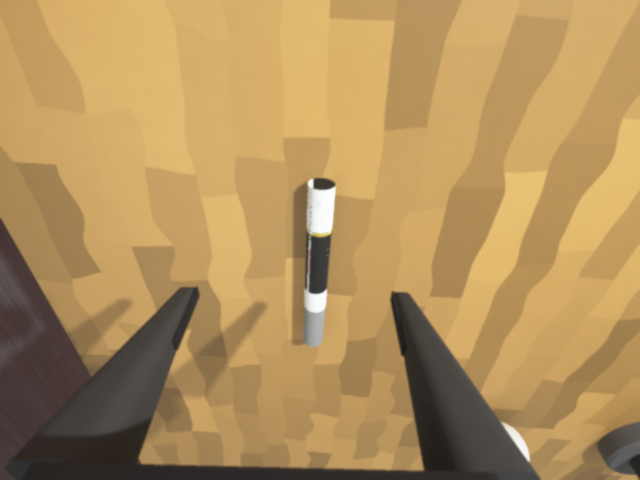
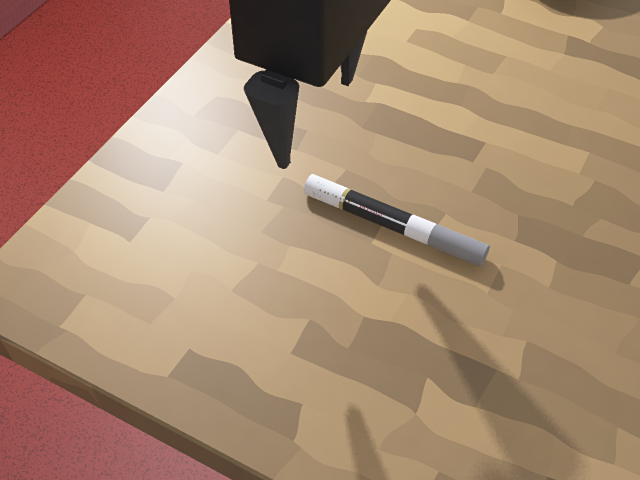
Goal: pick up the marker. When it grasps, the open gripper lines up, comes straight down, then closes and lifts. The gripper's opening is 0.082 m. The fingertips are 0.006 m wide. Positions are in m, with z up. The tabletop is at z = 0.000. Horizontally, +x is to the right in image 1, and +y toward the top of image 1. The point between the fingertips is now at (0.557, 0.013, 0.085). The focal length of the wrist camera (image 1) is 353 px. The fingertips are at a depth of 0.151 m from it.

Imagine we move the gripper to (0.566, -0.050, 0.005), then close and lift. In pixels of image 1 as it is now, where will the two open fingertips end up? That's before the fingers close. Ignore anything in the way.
(261, 275) and (375, 278)

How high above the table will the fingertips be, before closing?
0.005 m

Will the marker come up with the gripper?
Yes

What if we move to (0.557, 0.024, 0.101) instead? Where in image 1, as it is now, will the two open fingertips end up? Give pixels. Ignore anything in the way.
(179, 298) and (399, 303)

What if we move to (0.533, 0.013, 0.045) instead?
(175, 236) and (333, 240)

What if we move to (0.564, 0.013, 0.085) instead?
(215, 291) and (407, 295)

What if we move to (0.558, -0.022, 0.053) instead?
(230, 294) and (376, 298)
